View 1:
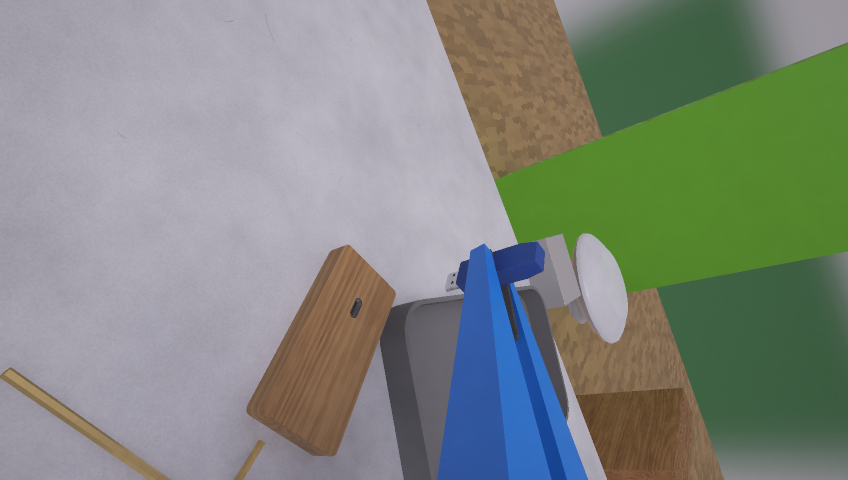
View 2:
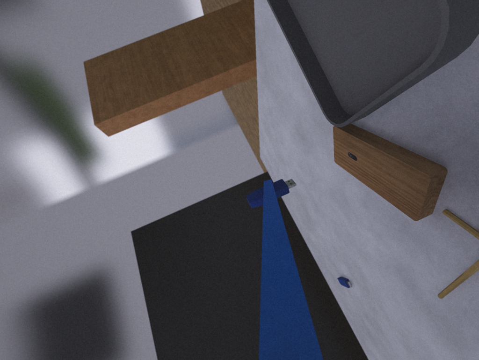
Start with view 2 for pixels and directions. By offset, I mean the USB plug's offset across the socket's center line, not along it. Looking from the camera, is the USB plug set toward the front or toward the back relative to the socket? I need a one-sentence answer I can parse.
It is set toward the back.
